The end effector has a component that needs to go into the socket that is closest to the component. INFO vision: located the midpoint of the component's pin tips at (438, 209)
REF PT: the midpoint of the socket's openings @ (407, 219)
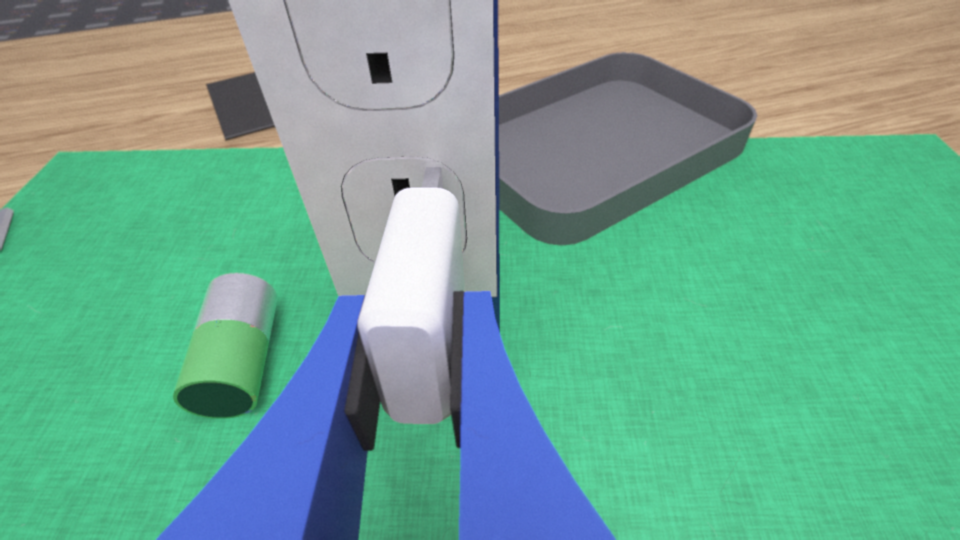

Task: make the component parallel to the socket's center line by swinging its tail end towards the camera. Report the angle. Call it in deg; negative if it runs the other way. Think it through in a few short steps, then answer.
Tip at (438, 209)
50 mm back along its center line: (414, 347)
If it were straight, that would be at (429, 357)
The difference has a component of 8.1 px closer to the camera
At about 2.6 px/mm, that's 8.1 / 2.6 = 3.1 mm
Its tail end leans asin(3.1 / 50) = 4° that way, so its tip points farther from the camera
=> -4
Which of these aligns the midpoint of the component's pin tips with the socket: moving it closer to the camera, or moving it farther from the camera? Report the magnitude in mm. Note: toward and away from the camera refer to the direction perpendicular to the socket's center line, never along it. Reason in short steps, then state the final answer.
Tip at (438, 209), socket at (407, 219)
Gap along the axis ≈ 1.2 mm
Pushed straight in, it lands at (438, 206)
Its miss has a component of 15.7 px closer to the camera
Scale that way ≈ 2.62 px/mm
Offset = 15.7 / 2.62 = 6.0 mm
=> farther, 6.0 mm
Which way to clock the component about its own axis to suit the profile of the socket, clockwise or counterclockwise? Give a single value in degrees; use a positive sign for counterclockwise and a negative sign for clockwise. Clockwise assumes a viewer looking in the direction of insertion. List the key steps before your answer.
Across its tip, its midline runs from (431, 209) to (445, 209)
Matched to the socket, that would run from (431, 209) to (445, 209)
So it's rolled about 0°
=> 0
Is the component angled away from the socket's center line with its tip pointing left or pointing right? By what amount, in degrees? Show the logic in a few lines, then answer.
Tip at (438, 209)
50 mm back along its center line: (414, 347)
If it were straight, that would be at (429, 357)
The difference has a component of 16.1 px left
At about 4.65 px/mm, that's 16.1 / 4.65 = 3.5 mm
Its tail end leans asin(3.5 / 50) = 4° that way, so its tip points right
=> right, 4°
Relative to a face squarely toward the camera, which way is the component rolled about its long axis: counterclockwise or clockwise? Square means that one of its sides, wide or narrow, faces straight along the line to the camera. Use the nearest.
counterclockwise
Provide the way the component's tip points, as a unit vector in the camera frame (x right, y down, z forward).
[0.04, -0.69, 0.73]
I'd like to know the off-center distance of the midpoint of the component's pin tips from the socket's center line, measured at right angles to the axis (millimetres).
10.5 mm
